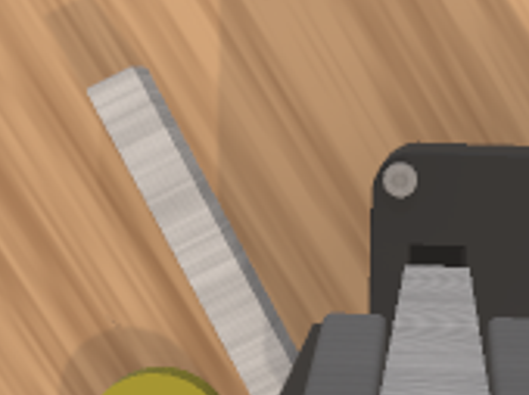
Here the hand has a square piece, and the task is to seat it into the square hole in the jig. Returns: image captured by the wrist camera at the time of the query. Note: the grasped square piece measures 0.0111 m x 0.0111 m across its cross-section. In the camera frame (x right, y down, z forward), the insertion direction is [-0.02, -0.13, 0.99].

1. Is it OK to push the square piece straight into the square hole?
Yes. It's lined up and straight, so slide it straight in.
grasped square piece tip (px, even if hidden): (436, 297)
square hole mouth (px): (436, 274)
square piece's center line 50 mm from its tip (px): (434, 372)
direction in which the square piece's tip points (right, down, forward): [-0.02, -0.13, 0.99]
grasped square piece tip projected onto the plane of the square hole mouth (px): (436, 275)
